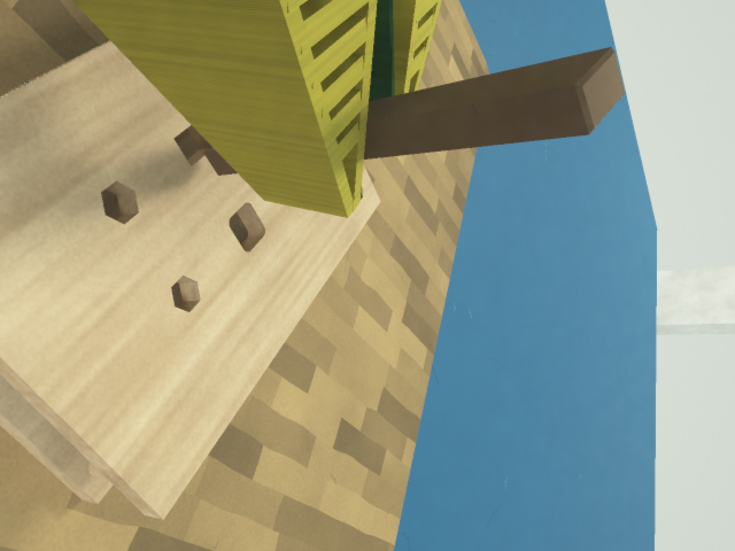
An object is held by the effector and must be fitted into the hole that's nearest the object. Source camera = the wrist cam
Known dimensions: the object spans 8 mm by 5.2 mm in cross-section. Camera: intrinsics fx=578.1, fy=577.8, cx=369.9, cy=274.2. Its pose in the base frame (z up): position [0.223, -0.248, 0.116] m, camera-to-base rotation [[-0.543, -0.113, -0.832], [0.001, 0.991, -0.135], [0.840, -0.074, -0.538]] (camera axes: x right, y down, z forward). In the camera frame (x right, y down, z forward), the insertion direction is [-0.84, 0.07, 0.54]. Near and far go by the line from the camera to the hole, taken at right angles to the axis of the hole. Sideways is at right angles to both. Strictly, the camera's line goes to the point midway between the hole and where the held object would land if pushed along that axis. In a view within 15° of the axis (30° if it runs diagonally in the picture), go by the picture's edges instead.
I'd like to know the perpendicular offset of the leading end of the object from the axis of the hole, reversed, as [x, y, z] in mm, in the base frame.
[2.7, -2.8, 0.0]

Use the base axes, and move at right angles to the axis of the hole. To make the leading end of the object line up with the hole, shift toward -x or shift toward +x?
+x

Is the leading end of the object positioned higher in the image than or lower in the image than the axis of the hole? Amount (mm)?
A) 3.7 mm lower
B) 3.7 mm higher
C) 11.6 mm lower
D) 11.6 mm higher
A

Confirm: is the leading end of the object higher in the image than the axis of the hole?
no

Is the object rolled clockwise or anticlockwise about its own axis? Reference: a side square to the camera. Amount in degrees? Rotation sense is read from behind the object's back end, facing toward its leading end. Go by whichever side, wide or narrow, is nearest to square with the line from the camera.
anticlockwise, 23°

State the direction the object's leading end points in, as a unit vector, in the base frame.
[-0.26, -0.18, -0.95]

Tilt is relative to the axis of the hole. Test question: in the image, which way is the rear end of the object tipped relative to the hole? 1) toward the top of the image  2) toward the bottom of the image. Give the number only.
2

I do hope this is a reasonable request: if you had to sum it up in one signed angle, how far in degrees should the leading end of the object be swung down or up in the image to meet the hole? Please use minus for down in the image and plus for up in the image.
-2°

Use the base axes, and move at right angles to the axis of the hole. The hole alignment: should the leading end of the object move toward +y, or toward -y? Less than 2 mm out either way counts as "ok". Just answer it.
-y

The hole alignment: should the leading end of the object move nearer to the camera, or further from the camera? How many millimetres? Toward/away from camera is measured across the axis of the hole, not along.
nearer, 1.1 mm

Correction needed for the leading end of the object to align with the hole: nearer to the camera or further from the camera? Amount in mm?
nearer, 1.1 mm

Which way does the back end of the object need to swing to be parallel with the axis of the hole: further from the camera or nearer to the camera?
further

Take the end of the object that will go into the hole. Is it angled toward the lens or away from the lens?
Away from the lens

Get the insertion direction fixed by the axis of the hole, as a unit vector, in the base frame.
[0.00, 0.00, -1.00]

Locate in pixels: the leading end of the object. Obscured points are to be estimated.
(224, 153)

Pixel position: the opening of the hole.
(196, 141)

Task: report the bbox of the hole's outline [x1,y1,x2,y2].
[173, 117, 217, 166]

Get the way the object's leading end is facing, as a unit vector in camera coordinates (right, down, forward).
[-0.65, -0.08, 0.75]

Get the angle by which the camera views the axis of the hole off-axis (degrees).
44°

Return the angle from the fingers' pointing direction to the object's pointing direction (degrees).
66°

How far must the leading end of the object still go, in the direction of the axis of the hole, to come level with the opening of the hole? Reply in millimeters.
5.5 mm

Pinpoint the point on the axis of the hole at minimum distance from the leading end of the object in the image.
(214, 136)
